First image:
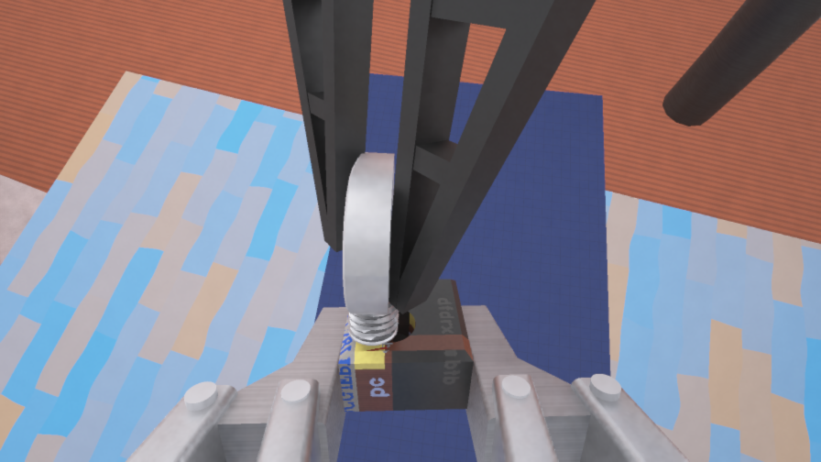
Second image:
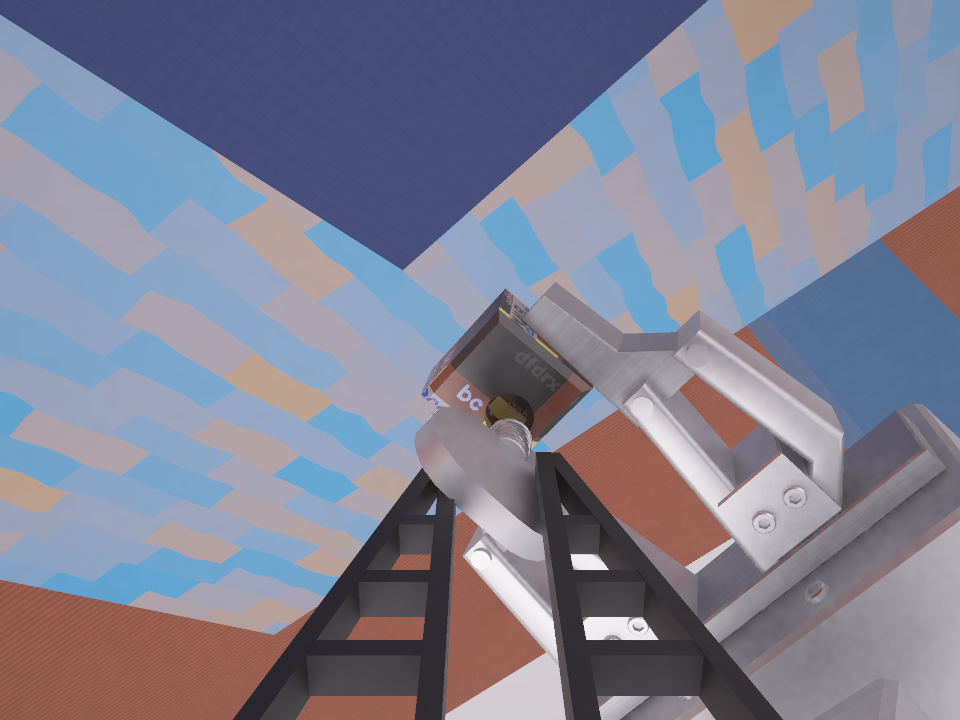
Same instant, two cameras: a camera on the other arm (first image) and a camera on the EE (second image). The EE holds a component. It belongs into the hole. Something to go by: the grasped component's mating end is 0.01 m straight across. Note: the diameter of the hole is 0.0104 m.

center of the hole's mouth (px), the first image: (390, 323)
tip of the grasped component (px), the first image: (373, 329)
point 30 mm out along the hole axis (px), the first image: (387, 190)
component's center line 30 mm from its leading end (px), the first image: (374, 183)
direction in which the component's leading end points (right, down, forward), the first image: [-0.06, 0.92, 0.39]
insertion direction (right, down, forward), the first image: [-0.01, 0.87, 0.49]
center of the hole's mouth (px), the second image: (509, 416)
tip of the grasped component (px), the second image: (509, 439)
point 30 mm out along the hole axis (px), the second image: (494, 489)
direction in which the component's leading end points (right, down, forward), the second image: [0.16, -0.27, 0.95]
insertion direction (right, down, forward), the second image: [0.12, -0.37, 0.92]
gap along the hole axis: 1 mm
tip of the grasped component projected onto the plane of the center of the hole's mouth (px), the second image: (510, 436)
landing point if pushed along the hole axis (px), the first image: (373, 335)
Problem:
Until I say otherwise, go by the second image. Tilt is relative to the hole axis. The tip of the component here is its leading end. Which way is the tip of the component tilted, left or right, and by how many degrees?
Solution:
Right, 4 degrees
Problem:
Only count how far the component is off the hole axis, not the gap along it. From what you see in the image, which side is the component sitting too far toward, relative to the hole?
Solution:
The right
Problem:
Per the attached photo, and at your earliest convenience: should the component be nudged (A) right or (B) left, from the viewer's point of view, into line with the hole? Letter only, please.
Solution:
B
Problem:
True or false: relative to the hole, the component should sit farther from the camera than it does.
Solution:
False
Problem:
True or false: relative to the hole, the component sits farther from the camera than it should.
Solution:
True
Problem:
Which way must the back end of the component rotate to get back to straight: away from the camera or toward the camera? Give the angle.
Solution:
Away from the camera, 5°
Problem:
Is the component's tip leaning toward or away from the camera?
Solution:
It's leaning away from the camera.
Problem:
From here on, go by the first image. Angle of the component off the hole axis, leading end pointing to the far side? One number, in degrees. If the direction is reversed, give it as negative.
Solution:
-6
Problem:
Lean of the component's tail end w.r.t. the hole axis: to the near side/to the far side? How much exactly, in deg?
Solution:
far side, 6 degrees
